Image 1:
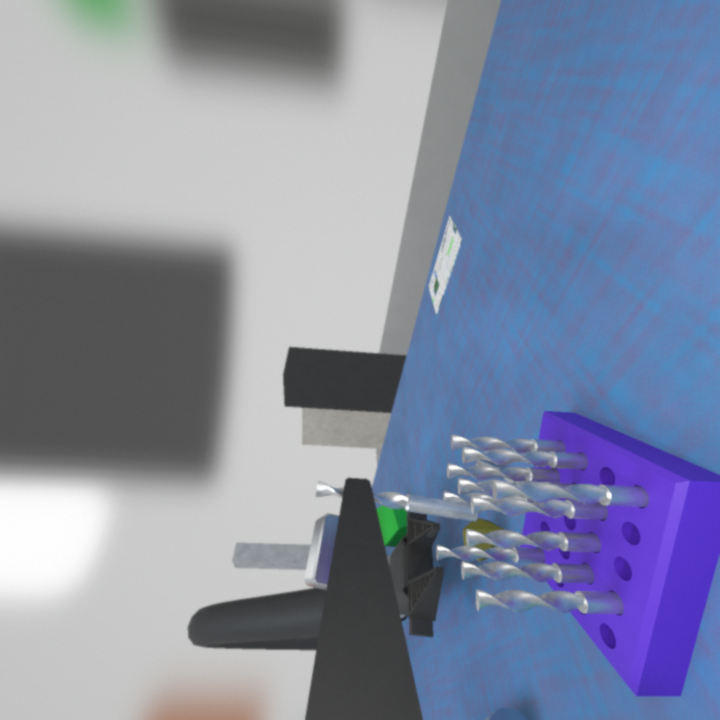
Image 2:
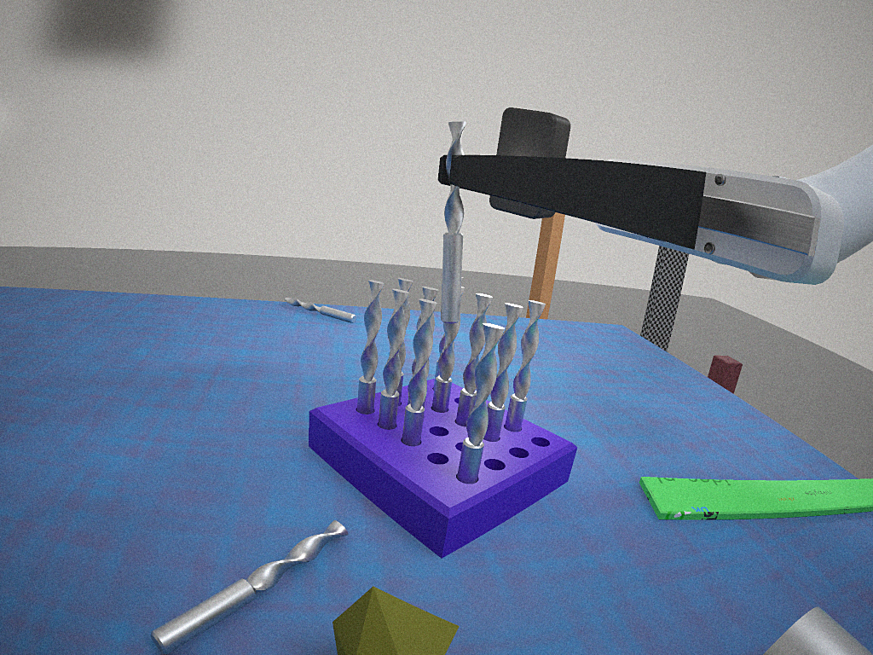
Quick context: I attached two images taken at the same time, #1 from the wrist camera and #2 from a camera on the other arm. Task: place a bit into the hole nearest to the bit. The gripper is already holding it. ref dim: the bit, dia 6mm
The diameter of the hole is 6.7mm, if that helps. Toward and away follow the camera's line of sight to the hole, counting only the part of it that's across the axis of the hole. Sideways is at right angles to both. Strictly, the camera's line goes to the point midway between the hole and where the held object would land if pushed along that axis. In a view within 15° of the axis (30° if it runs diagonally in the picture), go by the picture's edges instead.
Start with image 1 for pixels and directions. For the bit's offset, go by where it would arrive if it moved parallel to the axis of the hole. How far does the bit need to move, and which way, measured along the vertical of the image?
1.5 mm toward the bottom
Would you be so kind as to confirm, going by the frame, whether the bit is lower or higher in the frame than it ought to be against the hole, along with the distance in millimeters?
Higher, 1.5 mm
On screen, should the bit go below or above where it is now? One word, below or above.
below
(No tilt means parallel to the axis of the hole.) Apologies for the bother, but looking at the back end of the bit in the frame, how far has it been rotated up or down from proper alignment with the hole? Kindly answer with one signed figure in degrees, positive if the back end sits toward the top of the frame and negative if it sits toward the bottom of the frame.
+5.7°
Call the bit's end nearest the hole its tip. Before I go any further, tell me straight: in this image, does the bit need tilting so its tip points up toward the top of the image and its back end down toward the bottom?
Yes
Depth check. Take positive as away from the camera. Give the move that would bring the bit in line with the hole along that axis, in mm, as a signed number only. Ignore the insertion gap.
+0.9
